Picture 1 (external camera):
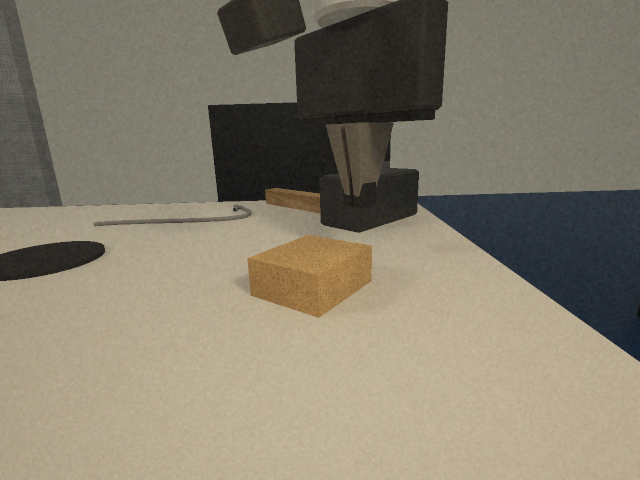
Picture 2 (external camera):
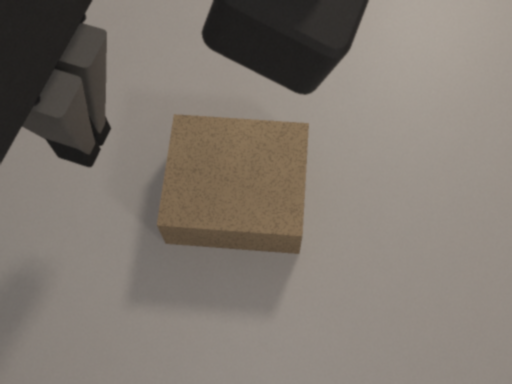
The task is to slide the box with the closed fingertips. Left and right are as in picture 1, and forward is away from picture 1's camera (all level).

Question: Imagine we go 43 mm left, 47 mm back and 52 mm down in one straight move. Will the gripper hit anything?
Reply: Yes.
